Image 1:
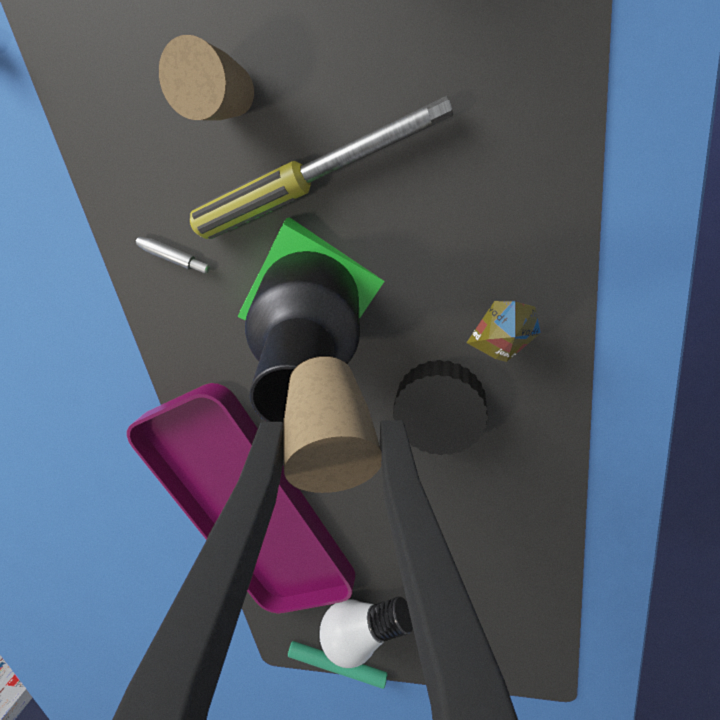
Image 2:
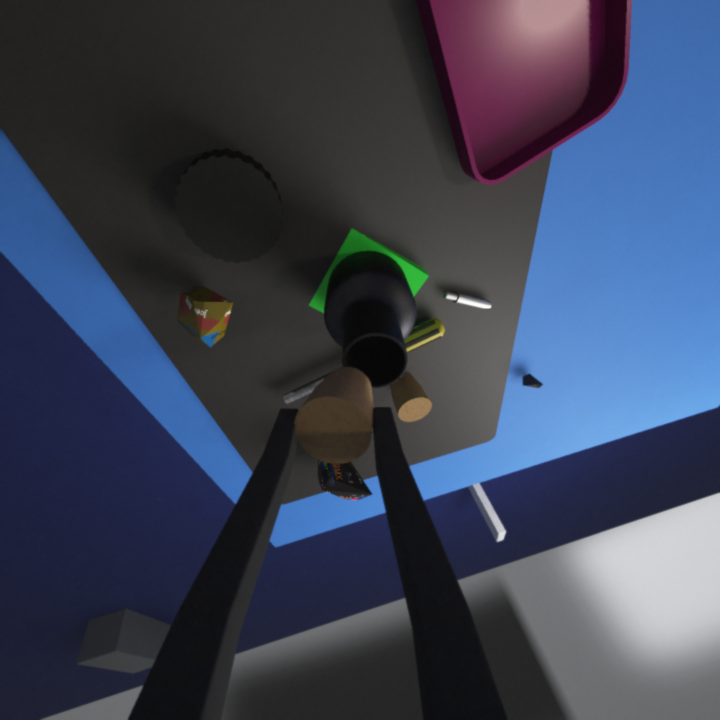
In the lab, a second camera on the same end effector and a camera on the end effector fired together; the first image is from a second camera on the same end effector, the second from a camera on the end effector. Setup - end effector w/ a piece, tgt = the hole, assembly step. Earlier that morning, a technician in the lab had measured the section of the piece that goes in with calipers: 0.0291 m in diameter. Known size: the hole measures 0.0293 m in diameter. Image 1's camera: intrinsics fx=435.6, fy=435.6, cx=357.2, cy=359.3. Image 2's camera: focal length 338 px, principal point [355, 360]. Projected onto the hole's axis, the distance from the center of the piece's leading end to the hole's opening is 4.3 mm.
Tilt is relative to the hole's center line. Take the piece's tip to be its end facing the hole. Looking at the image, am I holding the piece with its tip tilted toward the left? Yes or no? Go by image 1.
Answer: Yes
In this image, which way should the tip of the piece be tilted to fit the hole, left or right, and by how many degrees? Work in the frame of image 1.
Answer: Right, 11 degrees
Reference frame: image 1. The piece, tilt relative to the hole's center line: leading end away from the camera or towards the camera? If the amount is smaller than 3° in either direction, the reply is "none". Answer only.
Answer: Towards
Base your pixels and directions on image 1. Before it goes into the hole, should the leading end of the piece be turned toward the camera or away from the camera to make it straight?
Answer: away
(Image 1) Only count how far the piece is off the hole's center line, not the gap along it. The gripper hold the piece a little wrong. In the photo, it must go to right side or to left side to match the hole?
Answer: Left side
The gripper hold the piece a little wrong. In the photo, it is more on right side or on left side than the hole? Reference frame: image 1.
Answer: Right side
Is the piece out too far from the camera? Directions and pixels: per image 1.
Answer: No
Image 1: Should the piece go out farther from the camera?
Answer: Yes
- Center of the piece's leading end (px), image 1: [321, 379]
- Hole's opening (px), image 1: [290, 399]
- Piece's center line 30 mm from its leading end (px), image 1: [331, 446]
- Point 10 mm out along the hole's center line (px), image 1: [287, 415]
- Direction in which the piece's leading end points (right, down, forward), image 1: [-0.16, -0.68, 0.71]
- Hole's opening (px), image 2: [375, 362]
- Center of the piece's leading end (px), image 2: [348, 388]
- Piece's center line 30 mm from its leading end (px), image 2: [336, 421]
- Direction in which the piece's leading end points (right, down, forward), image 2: [0.14, -0.37, 0.92]
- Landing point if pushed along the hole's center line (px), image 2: [348, 383]
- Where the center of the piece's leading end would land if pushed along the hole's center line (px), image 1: [322, 373]
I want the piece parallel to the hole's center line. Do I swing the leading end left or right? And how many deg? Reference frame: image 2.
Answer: Left, 8°
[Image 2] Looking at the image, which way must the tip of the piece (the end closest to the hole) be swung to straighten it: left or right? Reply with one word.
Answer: left
